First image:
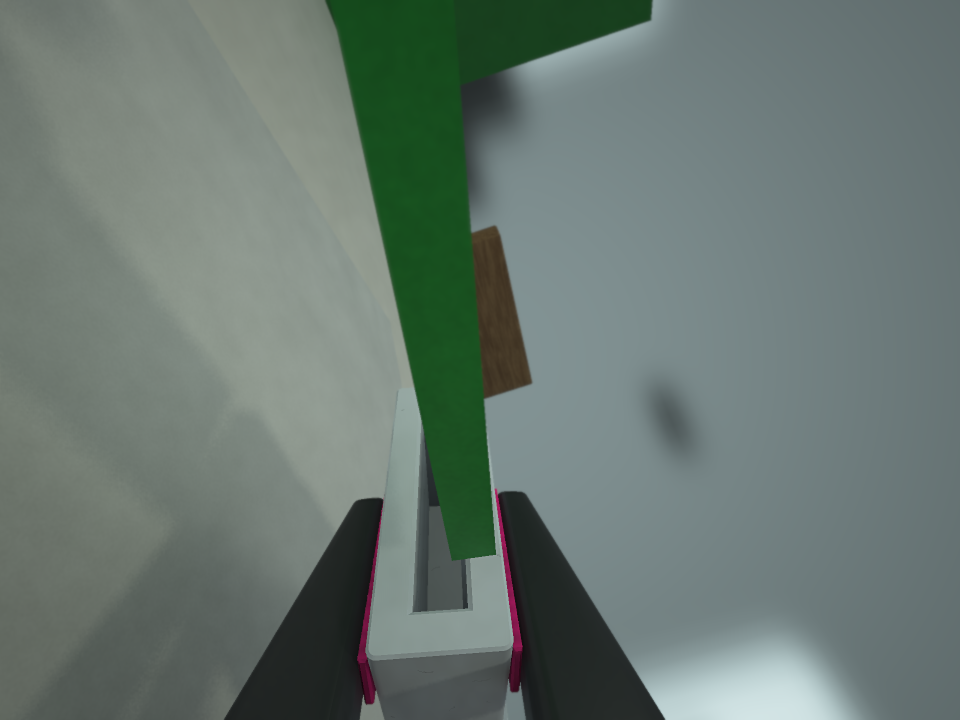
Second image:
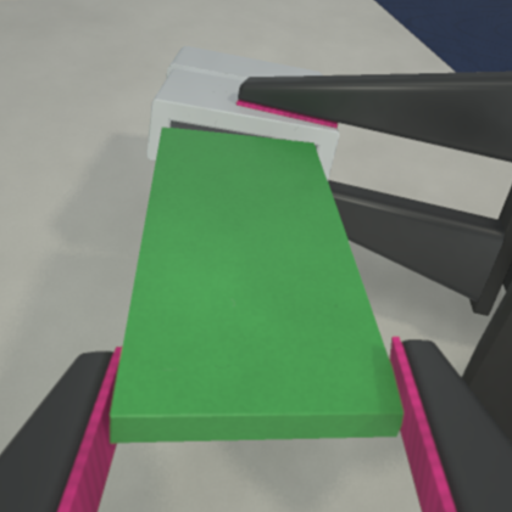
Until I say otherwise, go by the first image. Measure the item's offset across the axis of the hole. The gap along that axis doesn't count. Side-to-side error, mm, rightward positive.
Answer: 4.0 mm
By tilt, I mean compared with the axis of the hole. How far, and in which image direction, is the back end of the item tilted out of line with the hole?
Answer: 5° to the left
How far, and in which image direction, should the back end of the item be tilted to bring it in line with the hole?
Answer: 5° to the right
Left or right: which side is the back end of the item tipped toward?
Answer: Left
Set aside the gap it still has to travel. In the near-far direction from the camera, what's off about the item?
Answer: It's too far from the camera.
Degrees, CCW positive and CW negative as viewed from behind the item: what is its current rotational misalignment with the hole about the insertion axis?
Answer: 2°
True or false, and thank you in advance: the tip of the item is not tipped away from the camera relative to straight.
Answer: False
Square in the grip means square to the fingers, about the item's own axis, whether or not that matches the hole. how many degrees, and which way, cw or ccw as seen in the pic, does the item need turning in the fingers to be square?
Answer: 9° ccw
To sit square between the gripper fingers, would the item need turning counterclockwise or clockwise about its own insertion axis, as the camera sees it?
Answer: Counterclockwise
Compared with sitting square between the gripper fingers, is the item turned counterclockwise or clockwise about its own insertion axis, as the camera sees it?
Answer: Clockwise
